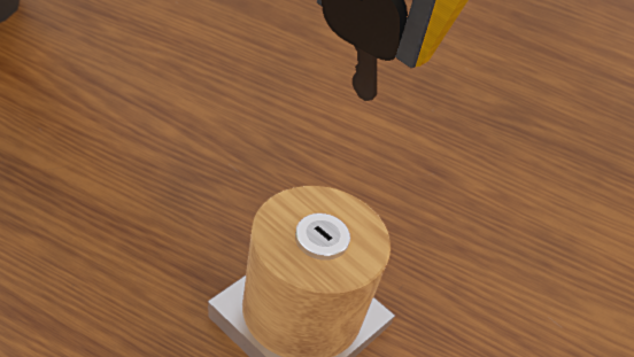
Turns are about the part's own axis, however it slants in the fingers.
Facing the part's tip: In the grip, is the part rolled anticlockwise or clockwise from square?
clockwise
